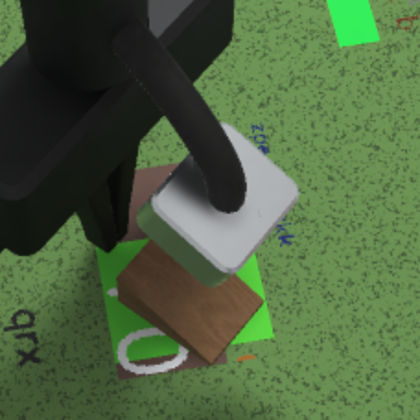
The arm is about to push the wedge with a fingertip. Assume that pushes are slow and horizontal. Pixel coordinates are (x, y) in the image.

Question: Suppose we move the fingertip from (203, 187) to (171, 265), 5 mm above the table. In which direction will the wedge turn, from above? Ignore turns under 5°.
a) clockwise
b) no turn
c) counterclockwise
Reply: c
